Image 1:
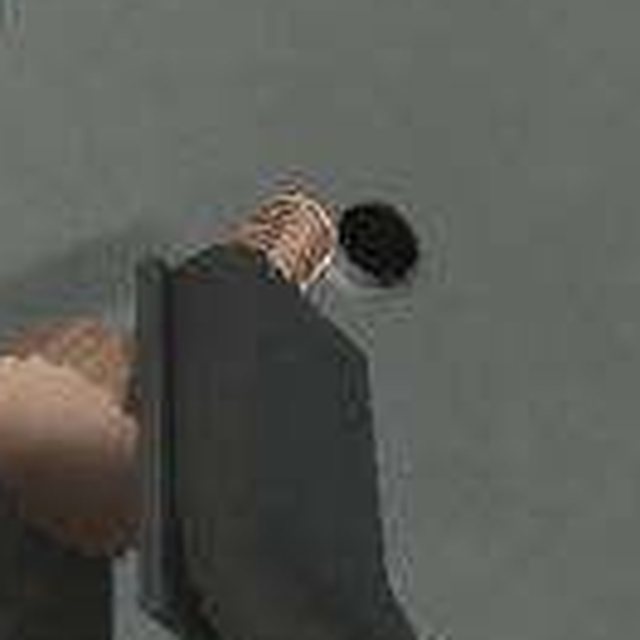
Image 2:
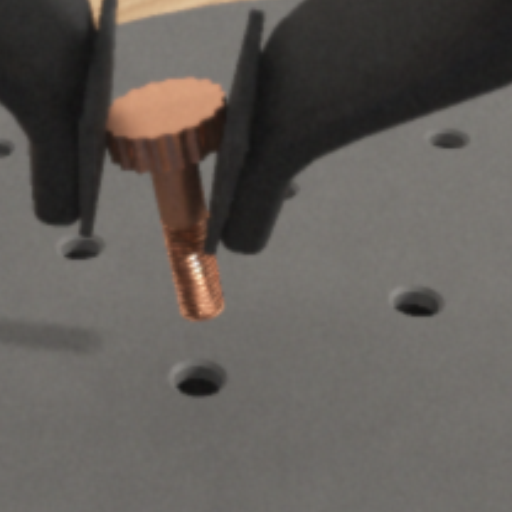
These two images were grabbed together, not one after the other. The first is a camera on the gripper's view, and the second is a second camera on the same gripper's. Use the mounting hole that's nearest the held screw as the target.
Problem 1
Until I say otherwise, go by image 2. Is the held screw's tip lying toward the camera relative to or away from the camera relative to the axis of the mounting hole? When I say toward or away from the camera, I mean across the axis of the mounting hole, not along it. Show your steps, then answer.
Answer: Image 2: tip at (202, 308), mounting hole at (198, 377)
Image 1: tip at (299, 230), mounting hole at (369, 251)
Let g be the gap along the axis, d the offset away from image 2's camera, and s the offset to the right in image 2
s ≈ 0.1 mm
In image 2 it looks 9.0 mm out along the axis: 0.77 g + 0.64 d = 9.0
In image 1 it looks -4.6 mm across the axis (right is positive): -0.91 d + 0.42 s = -4.6
Solving: g = 7.4 mm, d = 5.1 mm
Final answer: away
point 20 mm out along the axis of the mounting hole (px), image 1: (272, 379)
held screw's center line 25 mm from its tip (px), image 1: (95, 429)
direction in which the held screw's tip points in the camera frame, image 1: [0.58, -0.59, 0.57]
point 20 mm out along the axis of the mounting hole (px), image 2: (204, 248)
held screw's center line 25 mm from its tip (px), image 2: (167, 134)
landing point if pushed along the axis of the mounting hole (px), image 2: (200, 353)
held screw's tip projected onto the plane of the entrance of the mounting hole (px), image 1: (335, 188)
